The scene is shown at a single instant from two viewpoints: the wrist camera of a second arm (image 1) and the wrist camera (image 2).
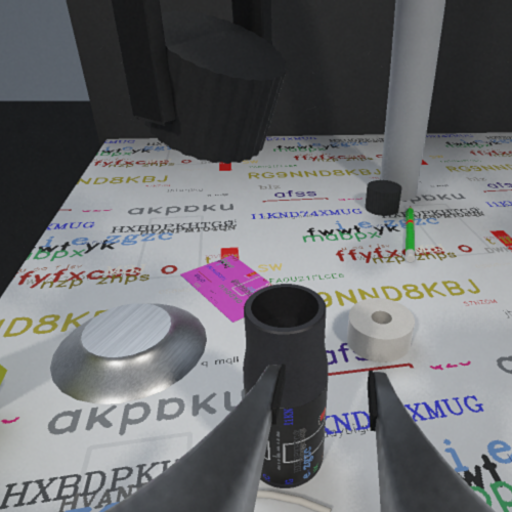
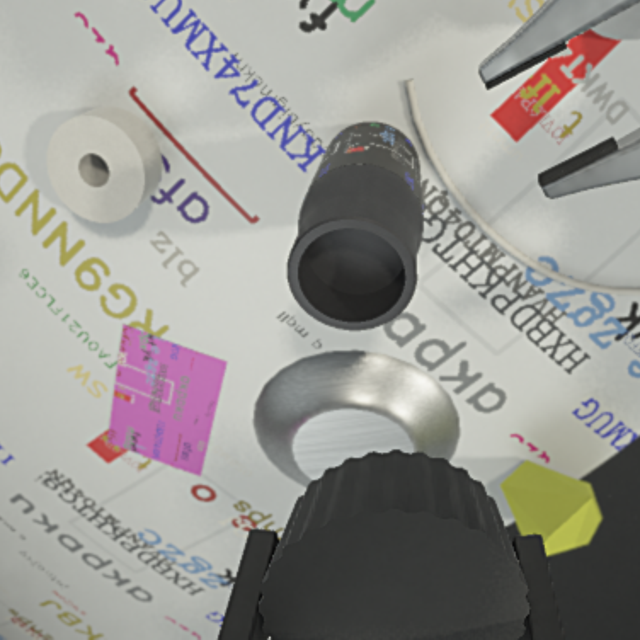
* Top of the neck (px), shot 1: (285,305)
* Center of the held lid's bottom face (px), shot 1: (206,126)
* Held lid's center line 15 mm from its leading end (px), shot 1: (214,85)
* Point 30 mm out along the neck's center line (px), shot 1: (284,245)
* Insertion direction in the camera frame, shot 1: [-0.04, 0.83, 0.55]
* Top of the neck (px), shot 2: (351,276)
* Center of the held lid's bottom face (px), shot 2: (395,541)
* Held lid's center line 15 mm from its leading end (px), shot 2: (394,577)
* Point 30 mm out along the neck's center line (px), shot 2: (340,332)
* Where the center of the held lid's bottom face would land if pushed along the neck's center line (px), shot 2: (400,346)
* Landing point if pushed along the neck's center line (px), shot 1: (224,303)

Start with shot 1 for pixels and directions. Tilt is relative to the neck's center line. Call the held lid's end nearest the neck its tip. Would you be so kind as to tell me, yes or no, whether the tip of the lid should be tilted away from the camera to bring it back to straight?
No

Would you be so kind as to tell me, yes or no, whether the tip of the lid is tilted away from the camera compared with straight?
Yes

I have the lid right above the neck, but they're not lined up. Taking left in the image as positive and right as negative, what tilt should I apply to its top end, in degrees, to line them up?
16°

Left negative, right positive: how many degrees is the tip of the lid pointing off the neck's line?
-16°

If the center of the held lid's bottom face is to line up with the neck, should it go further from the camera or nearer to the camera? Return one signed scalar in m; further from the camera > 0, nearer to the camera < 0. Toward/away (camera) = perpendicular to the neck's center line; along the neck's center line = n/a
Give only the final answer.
-0.0048

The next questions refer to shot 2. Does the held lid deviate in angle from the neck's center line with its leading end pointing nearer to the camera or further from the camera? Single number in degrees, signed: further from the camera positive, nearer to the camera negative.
22

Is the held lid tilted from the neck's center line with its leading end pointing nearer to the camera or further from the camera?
Further
